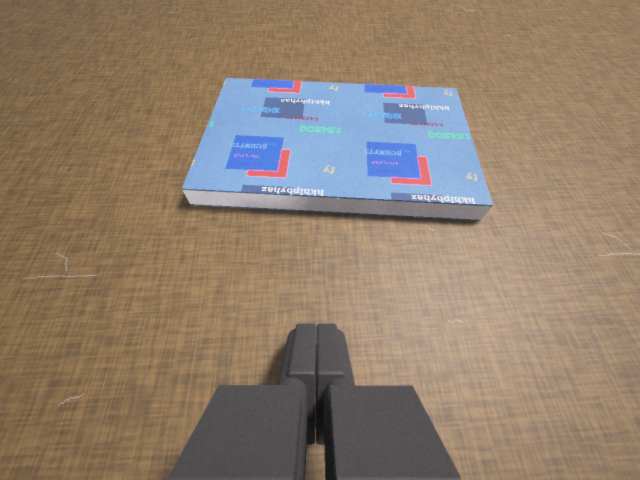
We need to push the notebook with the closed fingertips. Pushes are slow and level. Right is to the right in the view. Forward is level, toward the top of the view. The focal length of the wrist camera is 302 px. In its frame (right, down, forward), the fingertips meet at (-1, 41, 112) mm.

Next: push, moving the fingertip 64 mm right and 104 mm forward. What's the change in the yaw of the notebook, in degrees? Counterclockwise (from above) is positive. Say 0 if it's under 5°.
27

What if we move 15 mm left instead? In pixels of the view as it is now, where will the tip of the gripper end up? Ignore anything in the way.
(274, 349)

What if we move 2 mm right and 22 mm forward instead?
(322, 293)

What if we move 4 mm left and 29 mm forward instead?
(307, 278)

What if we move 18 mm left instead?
(267, 349)

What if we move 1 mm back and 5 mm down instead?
(316, 357)
